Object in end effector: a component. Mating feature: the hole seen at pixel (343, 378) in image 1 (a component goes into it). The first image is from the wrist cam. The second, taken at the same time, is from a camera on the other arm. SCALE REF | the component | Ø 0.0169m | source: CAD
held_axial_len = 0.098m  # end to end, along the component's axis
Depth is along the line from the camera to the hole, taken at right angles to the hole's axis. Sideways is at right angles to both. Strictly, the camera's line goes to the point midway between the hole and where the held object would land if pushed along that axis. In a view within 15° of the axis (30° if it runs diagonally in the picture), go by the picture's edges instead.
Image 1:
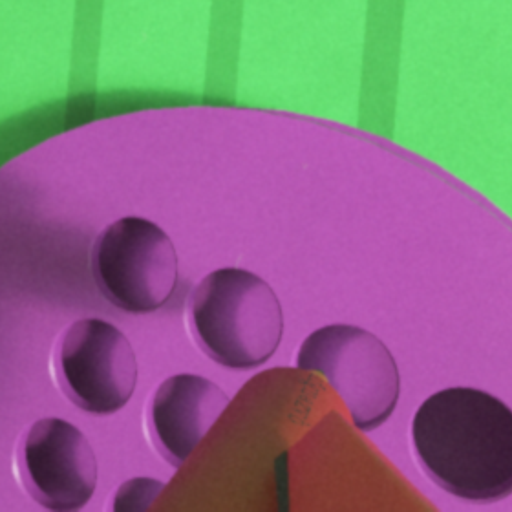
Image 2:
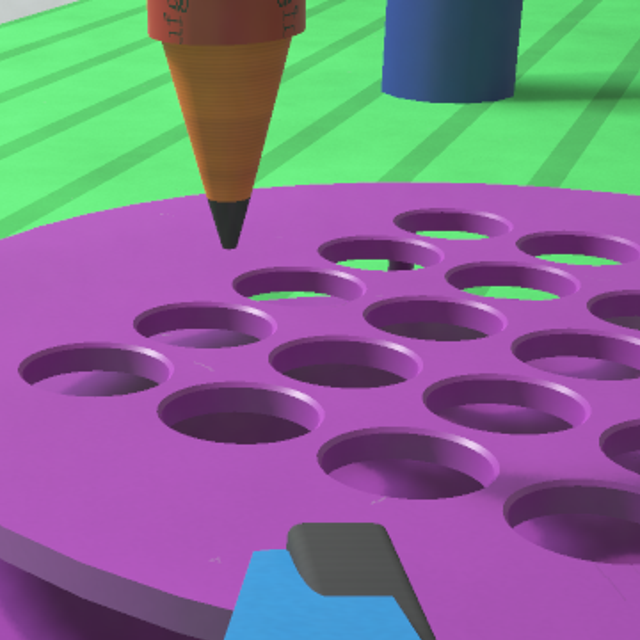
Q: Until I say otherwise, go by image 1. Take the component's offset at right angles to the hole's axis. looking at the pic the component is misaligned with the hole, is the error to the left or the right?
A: to the left
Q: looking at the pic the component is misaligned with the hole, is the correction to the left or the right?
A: to the right
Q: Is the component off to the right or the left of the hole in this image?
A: The left
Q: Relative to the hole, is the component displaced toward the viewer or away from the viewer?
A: Toward the viewer
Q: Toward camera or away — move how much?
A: 8 mm away from the camera.
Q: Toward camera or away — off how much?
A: 8 mm toward the camera.
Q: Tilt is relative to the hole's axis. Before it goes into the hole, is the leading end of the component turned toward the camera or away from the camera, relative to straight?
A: away
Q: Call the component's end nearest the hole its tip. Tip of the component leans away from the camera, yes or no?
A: Yes
